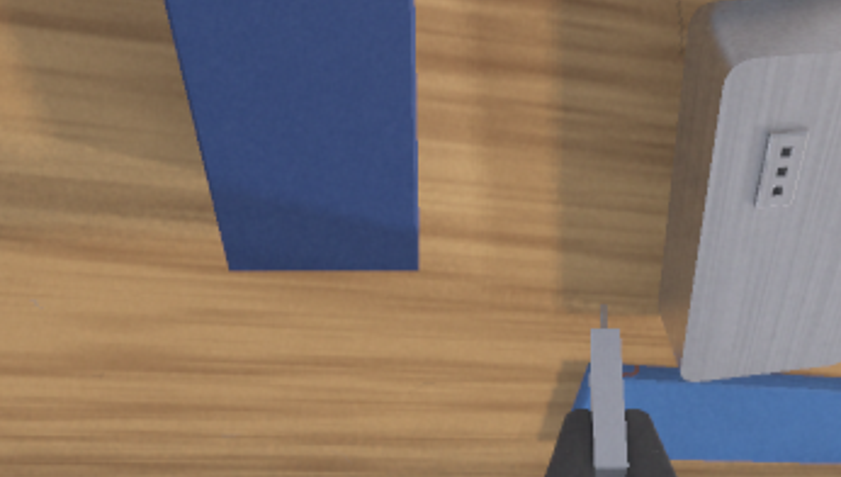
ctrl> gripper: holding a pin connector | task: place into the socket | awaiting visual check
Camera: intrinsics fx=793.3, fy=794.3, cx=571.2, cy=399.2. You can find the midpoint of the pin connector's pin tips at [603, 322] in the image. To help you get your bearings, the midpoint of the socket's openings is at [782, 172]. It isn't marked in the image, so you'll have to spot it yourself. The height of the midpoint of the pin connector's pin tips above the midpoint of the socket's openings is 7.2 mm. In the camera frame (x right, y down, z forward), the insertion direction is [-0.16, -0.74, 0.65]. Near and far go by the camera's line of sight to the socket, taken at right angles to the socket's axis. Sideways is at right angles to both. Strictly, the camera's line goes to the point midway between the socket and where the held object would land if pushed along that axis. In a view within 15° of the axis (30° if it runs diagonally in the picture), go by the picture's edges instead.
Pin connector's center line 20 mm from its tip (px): [606, 412]
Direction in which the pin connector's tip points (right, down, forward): [0.00, -0.75, 0.67]
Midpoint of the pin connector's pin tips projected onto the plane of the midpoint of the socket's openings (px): [595, 294]

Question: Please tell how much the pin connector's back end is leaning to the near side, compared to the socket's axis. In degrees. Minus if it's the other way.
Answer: 4.1

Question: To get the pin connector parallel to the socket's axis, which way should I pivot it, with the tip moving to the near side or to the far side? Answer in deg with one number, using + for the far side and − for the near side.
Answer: -4.1

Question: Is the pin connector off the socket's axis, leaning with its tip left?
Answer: No

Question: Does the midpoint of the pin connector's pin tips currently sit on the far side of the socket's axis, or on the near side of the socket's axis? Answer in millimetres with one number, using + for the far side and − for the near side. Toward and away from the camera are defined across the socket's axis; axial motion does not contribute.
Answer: 7

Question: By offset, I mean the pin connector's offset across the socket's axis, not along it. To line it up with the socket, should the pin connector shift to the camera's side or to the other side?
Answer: the camera's side
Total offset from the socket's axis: 36 mm
